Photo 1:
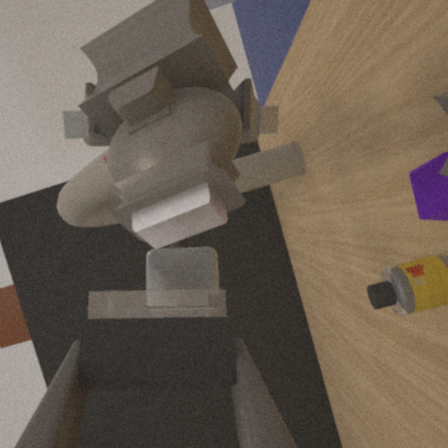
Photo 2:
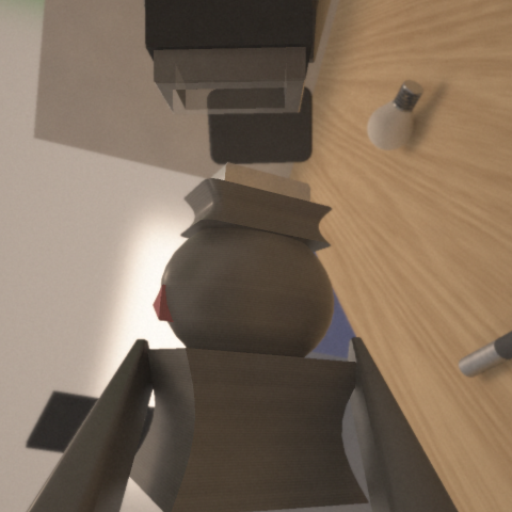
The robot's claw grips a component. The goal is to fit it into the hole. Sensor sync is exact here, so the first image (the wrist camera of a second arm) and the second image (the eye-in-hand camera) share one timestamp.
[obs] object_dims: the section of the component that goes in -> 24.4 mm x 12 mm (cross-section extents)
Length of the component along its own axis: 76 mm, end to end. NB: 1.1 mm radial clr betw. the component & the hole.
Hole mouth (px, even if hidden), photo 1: (158, 300)
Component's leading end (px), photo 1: (180, 227)
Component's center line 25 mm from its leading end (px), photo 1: (173, 161)
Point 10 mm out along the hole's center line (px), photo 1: (158, 266)
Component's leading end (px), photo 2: (259, 180)
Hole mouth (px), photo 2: (233, 99)
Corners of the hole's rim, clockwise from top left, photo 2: (175, 89), (286, 87), (284, 108), (185, 109)
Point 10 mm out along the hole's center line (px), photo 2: (233, 138)
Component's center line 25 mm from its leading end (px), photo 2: (253, 272)
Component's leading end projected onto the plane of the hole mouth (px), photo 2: (258, 106)
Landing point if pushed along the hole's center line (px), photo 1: (181, 294)
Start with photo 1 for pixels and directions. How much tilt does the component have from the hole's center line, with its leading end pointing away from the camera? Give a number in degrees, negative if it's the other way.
-12
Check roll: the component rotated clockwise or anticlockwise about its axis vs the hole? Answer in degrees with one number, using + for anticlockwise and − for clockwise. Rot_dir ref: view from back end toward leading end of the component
-28
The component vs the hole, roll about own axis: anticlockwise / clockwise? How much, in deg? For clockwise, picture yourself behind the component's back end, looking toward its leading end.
Clockwise, 28°
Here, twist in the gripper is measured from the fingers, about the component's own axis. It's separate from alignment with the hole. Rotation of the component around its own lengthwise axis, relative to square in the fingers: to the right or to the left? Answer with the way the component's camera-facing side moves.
Left
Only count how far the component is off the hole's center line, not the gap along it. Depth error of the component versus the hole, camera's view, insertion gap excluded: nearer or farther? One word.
nearer
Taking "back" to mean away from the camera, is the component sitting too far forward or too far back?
too far forward
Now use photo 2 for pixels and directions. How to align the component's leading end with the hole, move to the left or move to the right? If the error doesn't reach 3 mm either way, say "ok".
Left
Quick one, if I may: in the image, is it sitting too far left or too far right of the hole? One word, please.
right
